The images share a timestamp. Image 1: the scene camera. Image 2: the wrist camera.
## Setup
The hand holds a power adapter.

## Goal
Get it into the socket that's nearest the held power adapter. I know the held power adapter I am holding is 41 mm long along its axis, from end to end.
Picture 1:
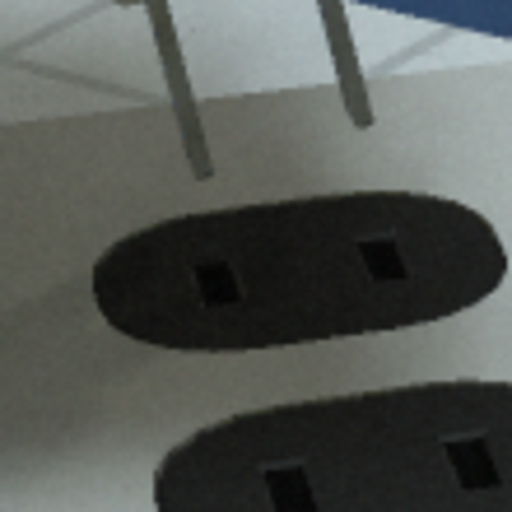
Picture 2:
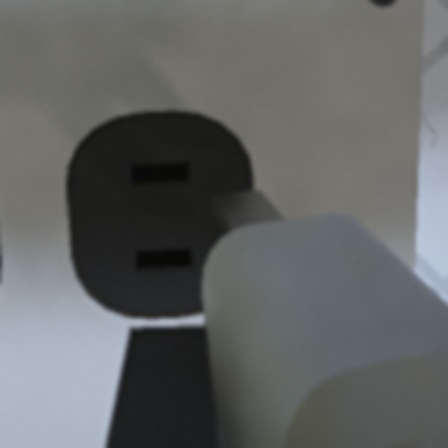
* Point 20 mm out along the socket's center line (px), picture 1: [294, 24]
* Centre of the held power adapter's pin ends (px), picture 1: [282, 145]
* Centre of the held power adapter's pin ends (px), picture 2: [237, 249]
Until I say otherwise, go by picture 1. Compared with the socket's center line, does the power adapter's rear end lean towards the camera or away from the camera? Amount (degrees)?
Away, 10°
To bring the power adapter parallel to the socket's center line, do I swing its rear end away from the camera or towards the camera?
Towards
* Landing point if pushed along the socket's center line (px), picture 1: [284, 217]
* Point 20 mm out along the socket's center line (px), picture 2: [161, 350]
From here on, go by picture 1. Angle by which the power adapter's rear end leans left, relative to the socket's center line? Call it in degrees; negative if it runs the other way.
13
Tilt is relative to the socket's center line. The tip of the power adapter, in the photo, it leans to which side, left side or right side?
right
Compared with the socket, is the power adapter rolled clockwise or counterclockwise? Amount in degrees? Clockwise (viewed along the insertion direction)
Clockwise, 2°
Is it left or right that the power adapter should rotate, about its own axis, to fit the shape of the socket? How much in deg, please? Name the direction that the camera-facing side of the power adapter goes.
Right, 2°
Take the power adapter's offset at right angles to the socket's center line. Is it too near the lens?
No
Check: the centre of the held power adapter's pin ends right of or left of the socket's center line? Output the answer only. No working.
Left
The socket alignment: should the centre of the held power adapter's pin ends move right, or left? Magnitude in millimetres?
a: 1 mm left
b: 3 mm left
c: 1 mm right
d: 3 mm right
c
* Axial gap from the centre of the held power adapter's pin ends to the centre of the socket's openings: 6 mm
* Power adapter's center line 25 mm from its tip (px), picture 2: [327, 397]
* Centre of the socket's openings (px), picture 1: [300, 268]
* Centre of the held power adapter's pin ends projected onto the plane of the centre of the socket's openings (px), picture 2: [231, 216]
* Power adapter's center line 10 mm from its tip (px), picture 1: [249, 24]
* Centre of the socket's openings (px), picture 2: [161, 218]
